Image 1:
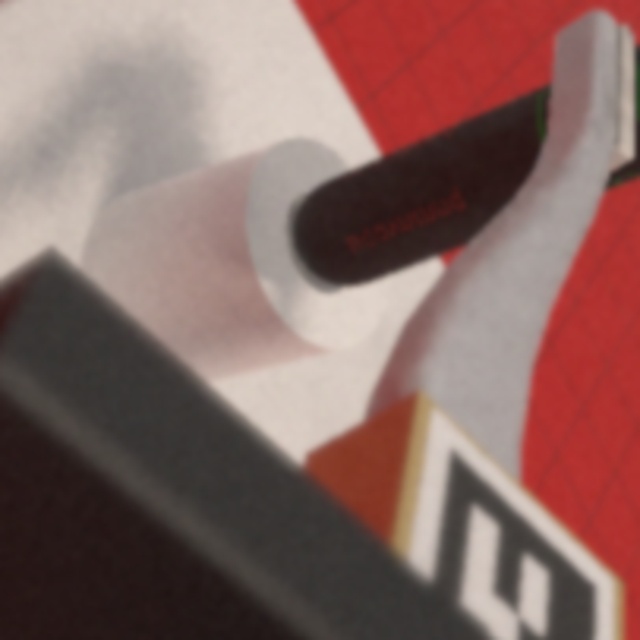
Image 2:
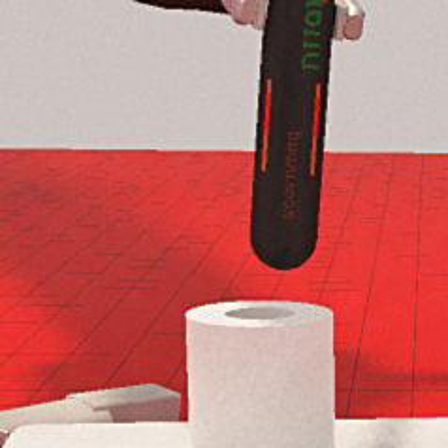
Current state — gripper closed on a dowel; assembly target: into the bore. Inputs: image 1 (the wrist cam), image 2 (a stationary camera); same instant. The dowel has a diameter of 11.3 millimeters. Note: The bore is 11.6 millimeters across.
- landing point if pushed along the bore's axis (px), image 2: (282,303)
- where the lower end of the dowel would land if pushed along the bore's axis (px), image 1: (266,261)
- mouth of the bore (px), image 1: (321,242)
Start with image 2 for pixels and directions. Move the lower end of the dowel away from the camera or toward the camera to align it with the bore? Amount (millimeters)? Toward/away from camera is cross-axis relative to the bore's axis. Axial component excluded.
9.1 mm toward
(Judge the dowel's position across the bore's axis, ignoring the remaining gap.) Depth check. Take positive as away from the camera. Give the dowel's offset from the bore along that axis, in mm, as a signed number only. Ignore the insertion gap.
+9.1
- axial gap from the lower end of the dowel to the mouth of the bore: 5.8 mm
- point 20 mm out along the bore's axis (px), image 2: (256,190)
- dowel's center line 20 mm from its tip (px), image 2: (289,149)
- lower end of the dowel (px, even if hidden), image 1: (309,247)
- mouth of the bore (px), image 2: (259,313)
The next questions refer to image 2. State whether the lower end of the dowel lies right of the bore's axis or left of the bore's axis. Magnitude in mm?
3.7 mm right
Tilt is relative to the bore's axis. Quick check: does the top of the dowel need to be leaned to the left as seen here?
Yes.
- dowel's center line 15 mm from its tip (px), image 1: (421,201)
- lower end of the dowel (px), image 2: (281,269)
